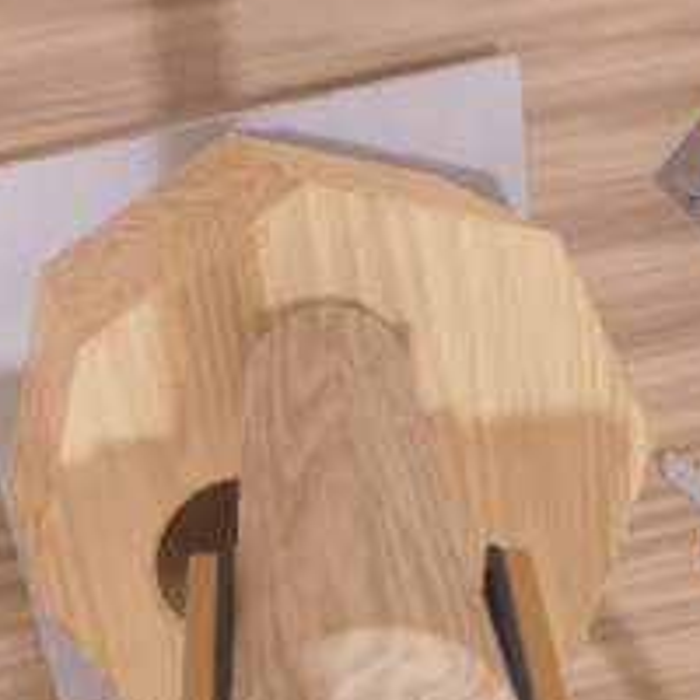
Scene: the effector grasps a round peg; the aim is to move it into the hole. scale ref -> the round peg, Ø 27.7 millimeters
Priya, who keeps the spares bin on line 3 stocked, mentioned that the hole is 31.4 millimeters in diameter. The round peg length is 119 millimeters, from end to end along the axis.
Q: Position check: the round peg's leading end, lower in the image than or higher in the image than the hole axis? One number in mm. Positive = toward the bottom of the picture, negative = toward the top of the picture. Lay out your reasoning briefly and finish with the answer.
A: Leading end at (326, 386), hole at (244, 563)
Gap along the axis ≈ 4.4 mm
Pushed straight in, it lands at (319, 378)
Its miss has a component of 178.8 px toward the top of the picture
Scale that way ≈ 5.44 px/mm
Offset = 178.8 / 5.44 = 32.9 mm
Final answer: -32.9
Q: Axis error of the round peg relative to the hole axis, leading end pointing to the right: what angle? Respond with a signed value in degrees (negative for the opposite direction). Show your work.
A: Leading end at (326, 386)
50 mm back along its center line: (341, 496)
If it were straight, that would be at (427, 493)
The difference has a component of 82.9 px to the left
At about 7.05 px/mm, that's 82.9 / 7.05 = 11.8 mm
Its rear end leans asin(11.8 / 50) = 14° that way, so its leading end points to the right
Final answer: 14
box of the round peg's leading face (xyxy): [255, 315, 397, 453]
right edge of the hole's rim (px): (328, 555)
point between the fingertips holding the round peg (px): (356, 609)
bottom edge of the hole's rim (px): (243, 641)
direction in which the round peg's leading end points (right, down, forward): [0.01, -0.48, 0.88]
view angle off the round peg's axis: 17°
